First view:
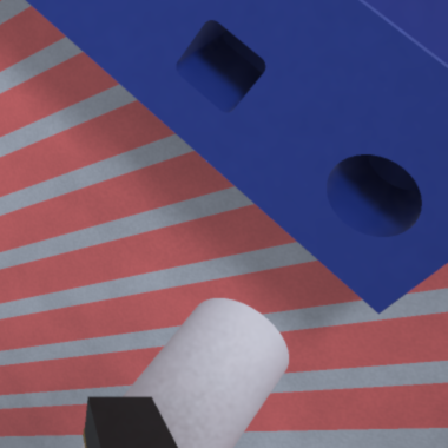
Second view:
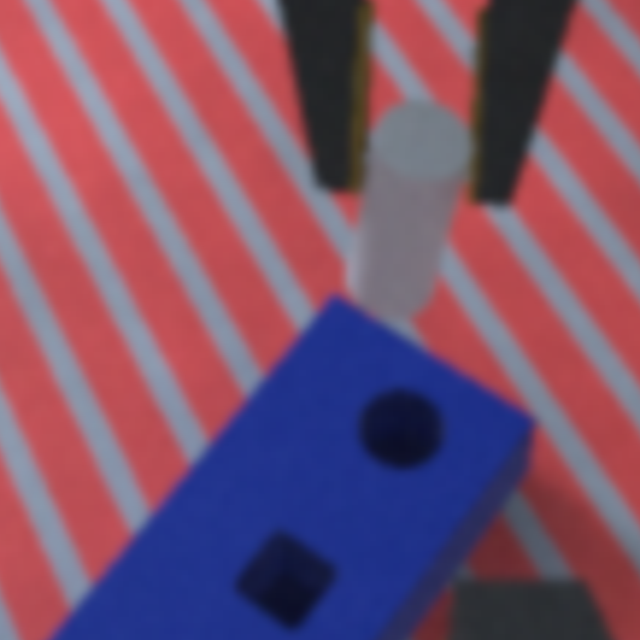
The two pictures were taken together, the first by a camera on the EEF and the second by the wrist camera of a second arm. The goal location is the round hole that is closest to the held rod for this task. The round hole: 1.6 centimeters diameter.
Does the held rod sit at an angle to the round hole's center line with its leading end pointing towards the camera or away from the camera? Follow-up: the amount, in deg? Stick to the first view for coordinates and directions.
6 degrees towards

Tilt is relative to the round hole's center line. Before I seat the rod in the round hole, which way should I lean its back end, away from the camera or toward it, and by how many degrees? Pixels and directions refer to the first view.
Toward the camera, by 6 degrees.

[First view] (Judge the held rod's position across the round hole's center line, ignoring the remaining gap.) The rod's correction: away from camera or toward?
Away from the camera.

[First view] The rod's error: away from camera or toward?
Toward the camera.
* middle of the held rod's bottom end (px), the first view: [238, 340]
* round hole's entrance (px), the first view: [372, 196]
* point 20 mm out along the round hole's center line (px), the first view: [326, 248]
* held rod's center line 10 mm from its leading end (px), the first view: [203, 387]
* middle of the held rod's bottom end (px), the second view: [390, 280]
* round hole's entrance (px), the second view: [401, 428]
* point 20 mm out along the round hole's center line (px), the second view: [402, 375]
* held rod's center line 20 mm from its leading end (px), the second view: [406, 212]
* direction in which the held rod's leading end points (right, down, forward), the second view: [-0.02, 0.62, 0.78]
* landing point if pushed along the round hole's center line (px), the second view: [389, 427]
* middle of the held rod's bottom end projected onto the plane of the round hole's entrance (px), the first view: [374, 185]

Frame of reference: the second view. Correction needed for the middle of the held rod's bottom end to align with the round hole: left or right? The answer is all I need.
right

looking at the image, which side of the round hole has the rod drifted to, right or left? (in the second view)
left
